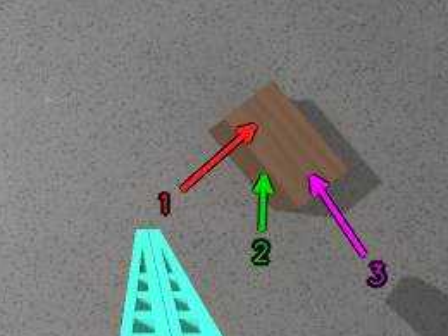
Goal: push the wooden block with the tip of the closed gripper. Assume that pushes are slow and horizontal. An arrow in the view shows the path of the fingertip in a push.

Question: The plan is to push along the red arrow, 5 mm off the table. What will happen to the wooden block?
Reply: It slides, and turns clockwise by about 35° (seen from above).
